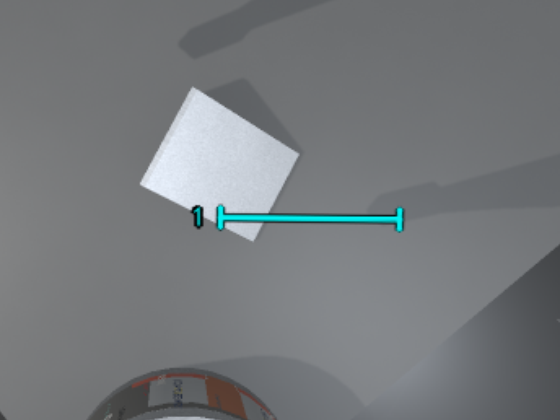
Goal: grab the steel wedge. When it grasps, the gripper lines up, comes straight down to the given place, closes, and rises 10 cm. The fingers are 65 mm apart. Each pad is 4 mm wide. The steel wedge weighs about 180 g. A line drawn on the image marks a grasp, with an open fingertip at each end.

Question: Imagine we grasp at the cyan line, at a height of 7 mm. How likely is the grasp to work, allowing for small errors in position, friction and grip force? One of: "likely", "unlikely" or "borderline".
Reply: unlikely
